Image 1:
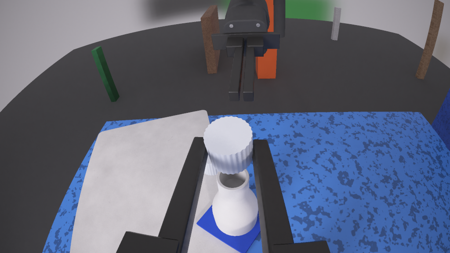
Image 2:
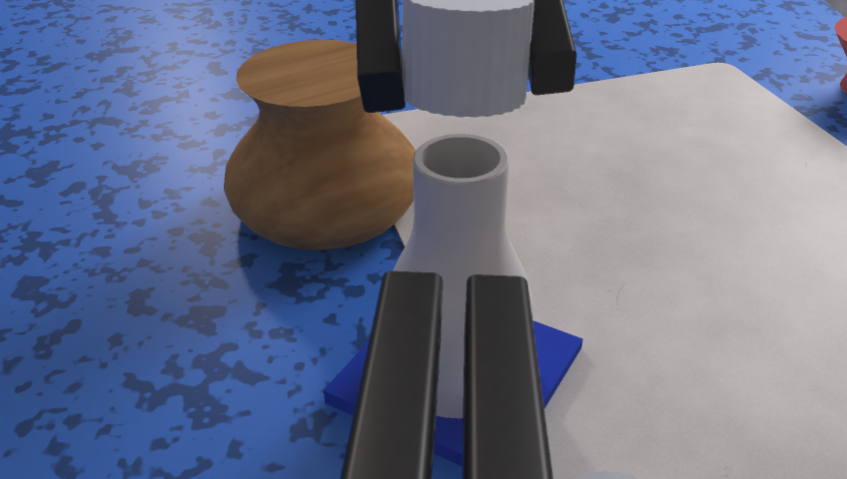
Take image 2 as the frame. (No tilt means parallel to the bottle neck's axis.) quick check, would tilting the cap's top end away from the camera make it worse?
yes
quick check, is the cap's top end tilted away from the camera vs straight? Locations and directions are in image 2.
yes
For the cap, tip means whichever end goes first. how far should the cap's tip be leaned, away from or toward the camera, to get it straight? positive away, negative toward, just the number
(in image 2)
+9°
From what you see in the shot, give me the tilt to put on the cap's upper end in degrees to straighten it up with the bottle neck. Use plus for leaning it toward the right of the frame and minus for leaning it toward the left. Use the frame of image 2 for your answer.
-2°
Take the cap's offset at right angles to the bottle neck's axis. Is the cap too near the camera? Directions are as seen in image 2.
Yes
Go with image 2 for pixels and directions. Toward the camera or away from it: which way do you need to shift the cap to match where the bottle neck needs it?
Away
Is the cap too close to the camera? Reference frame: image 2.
Yes.
